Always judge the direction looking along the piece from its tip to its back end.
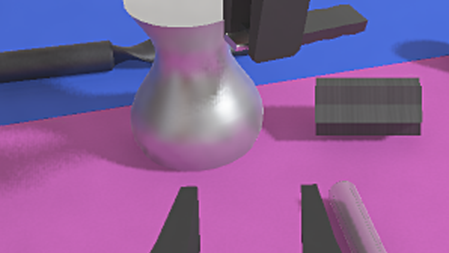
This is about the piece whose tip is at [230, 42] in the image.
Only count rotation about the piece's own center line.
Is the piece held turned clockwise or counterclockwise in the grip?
Clockwise
